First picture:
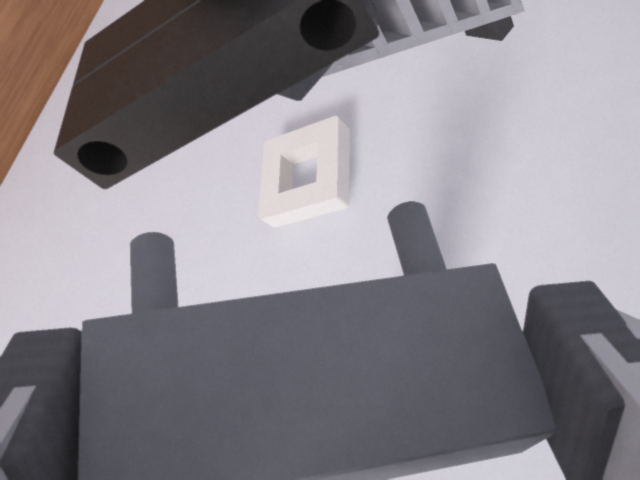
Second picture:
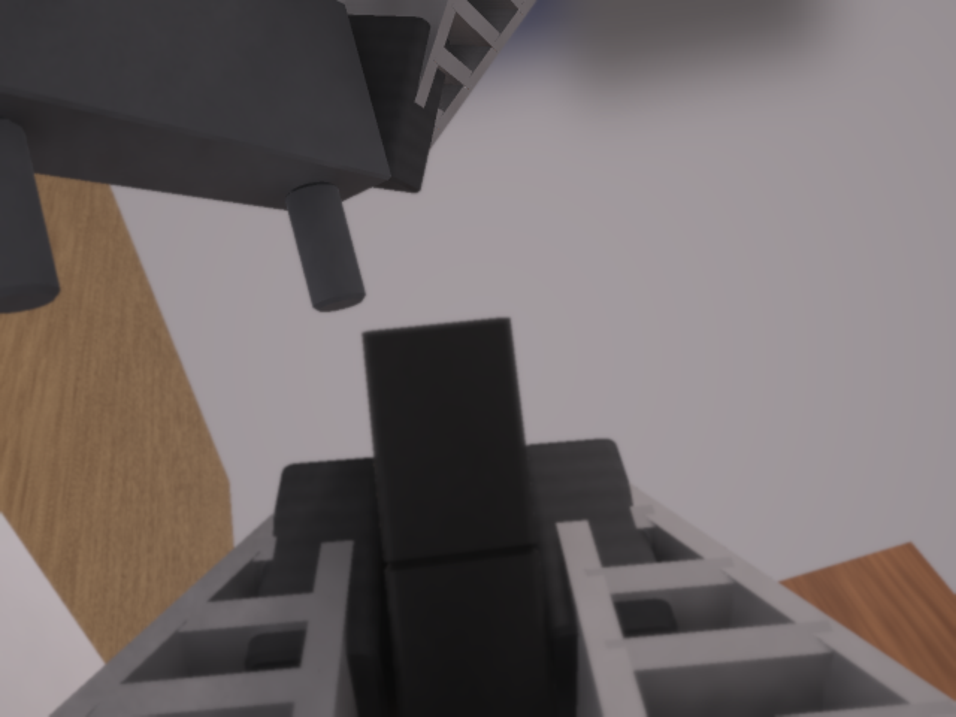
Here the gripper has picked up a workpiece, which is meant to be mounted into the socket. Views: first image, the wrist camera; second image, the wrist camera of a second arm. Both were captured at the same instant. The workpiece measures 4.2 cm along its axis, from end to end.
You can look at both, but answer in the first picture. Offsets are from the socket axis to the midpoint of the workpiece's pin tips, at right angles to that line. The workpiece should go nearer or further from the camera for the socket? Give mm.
Nearer, 19.2 mm.
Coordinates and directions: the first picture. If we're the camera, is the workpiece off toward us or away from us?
away from us
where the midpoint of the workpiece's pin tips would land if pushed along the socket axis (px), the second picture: (219, 395)
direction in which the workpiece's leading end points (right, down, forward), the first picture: [-0.19, -0.84, 0.50]
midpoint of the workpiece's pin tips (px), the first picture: (283, 225)
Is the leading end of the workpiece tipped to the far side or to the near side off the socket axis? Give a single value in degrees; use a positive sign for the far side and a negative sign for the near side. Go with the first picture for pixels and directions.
-6
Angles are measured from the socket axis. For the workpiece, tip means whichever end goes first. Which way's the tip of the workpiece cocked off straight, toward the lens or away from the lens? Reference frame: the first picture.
Toward
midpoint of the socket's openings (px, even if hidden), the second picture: (432, 371)
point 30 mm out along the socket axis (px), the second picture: (404, 106)
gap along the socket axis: 9.9 mm
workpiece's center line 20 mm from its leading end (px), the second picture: (169, 131)
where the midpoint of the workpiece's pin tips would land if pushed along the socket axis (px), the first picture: (280, 183)
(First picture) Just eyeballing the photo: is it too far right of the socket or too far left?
It's too far right.
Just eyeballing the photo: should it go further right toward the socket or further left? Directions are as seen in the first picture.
It should go further left.
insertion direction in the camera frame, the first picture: [-0.09, -0.79, 0.61]
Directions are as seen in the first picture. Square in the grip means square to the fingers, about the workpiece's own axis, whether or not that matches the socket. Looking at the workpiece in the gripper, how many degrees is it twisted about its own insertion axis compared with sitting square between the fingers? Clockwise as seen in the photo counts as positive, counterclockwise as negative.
5°
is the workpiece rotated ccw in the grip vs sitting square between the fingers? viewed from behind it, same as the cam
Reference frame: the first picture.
no
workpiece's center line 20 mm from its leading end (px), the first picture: (303, 332)
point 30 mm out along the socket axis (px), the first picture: (195, 254)
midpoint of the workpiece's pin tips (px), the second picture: (212, 304)
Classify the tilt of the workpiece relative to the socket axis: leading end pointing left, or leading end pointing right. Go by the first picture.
left
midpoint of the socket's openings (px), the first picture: (205, 98)
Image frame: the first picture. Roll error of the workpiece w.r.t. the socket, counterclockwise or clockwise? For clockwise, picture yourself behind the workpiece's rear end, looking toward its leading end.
clockwise
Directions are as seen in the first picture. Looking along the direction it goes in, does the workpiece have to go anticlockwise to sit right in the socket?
Yes
